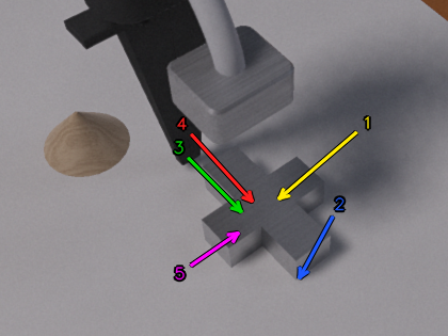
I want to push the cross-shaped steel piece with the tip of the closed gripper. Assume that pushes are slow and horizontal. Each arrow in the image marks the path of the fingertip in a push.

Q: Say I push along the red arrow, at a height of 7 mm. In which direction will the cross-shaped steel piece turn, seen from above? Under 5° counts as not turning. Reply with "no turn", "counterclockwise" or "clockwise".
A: no turn
